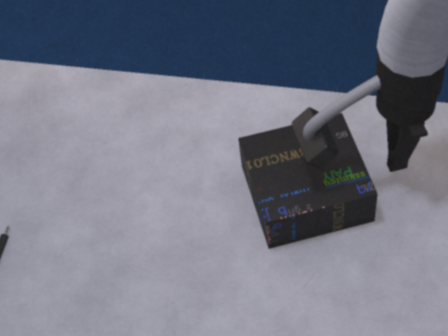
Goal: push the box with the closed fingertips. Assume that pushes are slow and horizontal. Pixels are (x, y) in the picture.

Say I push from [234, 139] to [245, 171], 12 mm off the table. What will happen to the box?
It slides, and turns counterclockwise by about 15° (seen from above).
